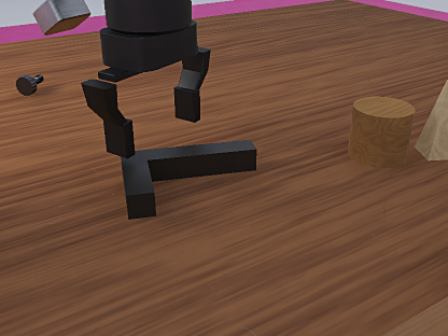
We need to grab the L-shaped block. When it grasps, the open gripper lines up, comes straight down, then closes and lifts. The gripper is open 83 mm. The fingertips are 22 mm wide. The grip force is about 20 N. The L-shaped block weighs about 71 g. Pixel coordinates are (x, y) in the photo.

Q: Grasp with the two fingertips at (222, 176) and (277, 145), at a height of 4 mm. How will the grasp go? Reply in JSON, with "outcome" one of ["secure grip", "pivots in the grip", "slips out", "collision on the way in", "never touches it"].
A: {"outcome": "slips out"}
